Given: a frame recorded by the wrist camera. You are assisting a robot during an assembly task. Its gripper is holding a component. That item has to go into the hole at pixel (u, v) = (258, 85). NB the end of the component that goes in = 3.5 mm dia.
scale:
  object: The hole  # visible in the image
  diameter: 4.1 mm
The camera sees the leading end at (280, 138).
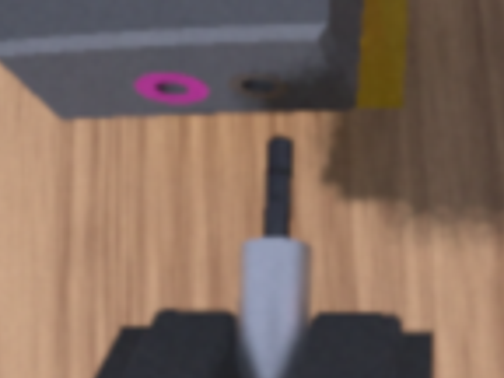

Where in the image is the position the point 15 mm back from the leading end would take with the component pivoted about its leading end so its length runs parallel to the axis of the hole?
(272, 255)

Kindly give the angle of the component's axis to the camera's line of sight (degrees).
70.3

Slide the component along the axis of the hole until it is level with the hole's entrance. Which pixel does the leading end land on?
(282, 113)

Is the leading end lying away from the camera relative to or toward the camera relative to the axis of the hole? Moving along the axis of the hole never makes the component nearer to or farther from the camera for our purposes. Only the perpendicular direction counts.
away

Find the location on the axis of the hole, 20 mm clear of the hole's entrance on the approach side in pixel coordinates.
(244, 249)
